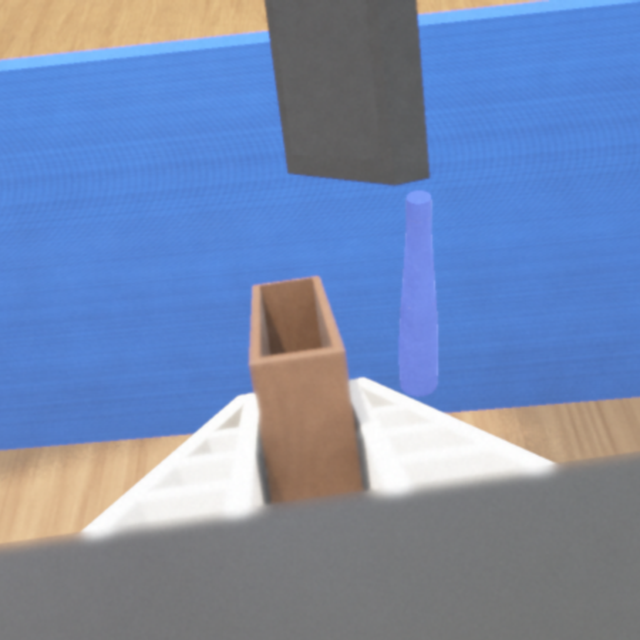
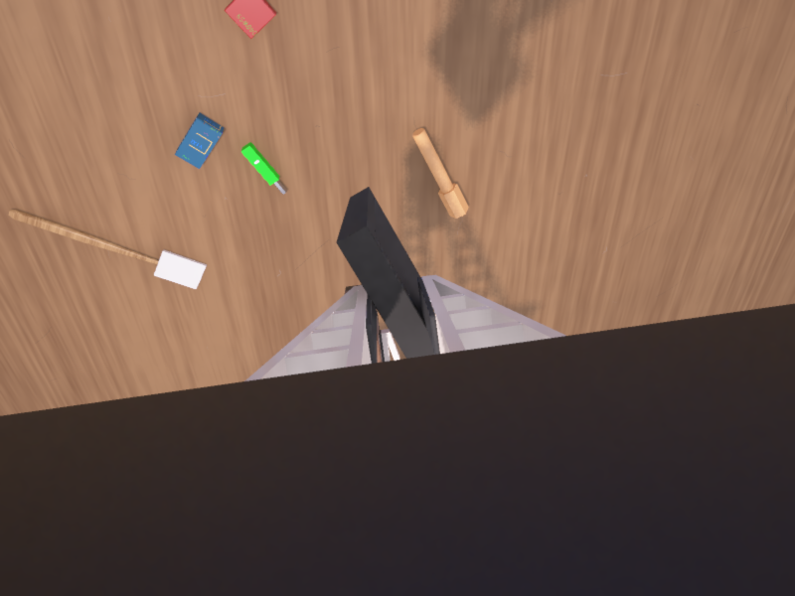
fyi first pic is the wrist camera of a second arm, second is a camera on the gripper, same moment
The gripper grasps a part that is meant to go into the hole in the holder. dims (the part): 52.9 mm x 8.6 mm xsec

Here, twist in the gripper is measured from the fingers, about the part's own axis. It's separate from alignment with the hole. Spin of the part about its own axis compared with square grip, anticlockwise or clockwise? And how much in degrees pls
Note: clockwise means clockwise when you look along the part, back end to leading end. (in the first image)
22 degrees anticlockwise
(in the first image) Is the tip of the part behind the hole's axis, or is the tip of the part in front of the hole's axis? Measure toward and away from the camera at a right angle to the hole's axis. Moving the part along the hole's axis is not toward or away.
behind
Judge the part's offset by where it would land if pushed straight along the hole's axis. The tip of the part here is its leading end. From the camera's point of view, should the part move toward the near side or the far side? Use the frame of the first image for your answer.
Toward the near side.
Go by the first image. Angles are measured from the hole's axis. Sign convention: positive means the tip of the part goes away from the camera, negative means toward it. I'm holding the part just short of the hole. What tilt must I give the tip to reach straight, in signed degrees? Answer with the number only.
-2
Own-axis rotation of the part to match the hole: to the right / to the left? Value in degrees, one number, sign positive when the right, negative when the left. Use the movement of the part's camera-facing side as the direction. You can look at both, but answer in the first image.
-23
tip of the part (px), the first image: (351, 176)
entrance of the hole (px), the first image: (290, 311)
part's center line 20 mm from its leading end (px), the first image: (341, 84)
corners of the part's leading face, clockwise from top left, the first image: (287, 174), (317, 168), (430, 178), (394, 186)
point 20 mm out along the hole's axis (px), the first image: (273, 197)
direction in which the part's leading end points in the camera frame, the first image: [0.13, 0.91, 0.38]
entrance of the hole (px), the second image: (366, 367)
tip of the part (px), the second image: (392, 248)
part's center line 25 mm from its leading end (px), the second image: (394, 262)
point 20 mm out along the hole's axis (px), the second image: (365, 383)
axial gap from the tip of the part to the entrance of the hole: 16.8 mm
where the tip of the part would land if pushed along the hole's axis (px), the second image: (391, 242)
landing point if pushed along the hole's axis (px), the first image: (359, 248)
